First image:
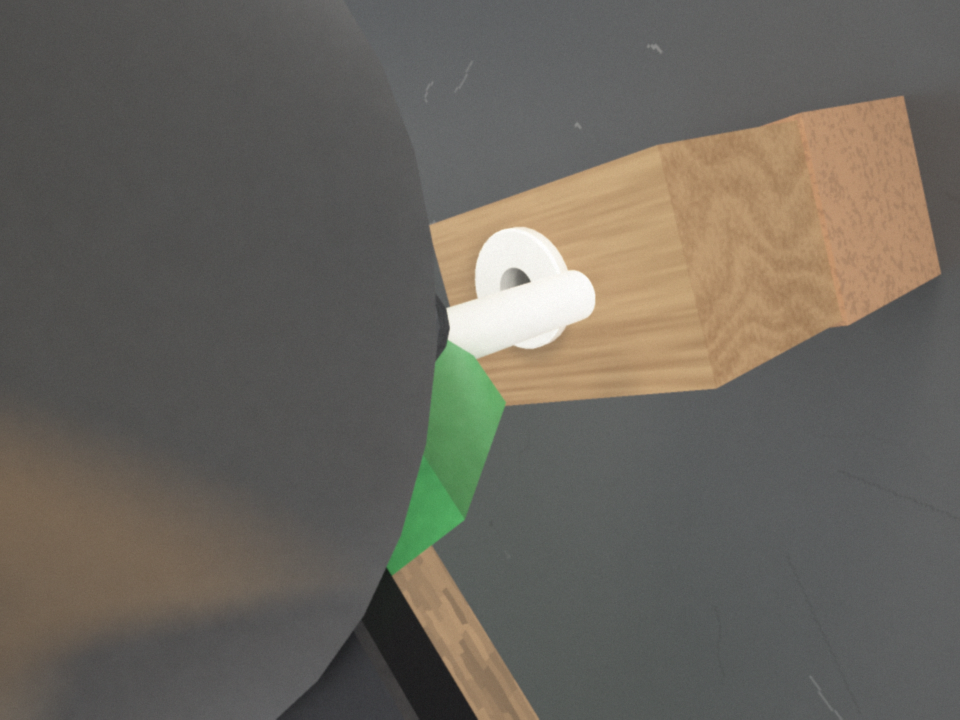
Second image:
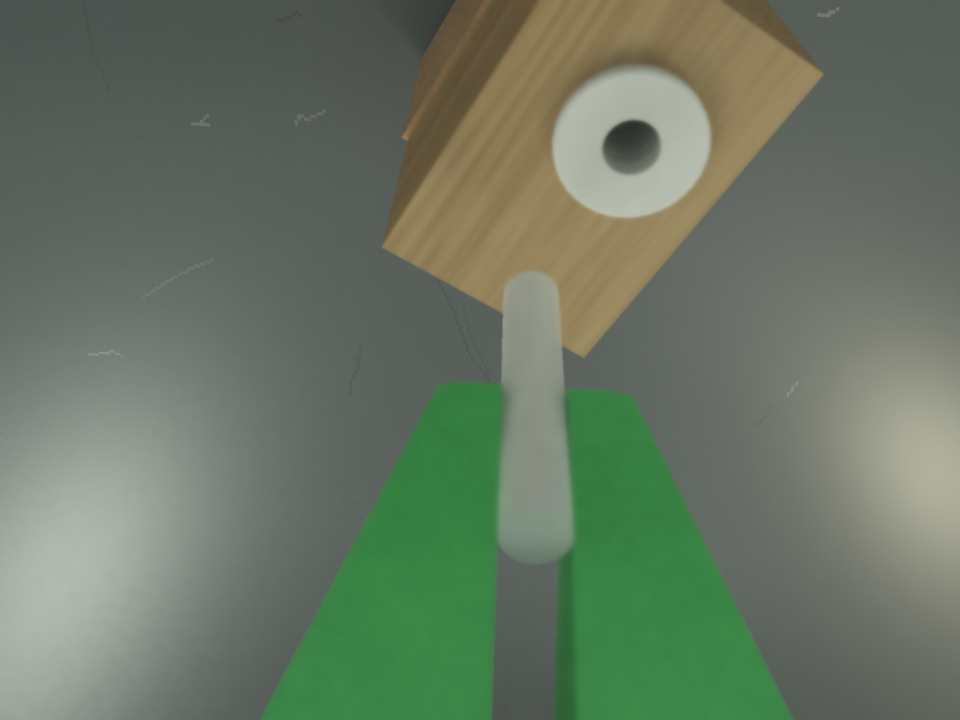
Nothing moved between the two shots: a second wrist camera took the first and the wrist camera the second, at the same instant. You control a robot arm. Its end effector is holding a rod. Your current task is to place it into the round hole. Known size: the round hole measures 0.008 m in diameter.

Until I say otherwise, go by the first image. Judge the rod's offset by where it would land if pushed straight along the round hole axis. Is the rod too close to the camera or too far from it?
Too close
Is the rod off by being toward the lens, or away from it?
Toward the lens, 21.6 mm.
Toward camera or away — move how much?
21.6 mm away from the camera.
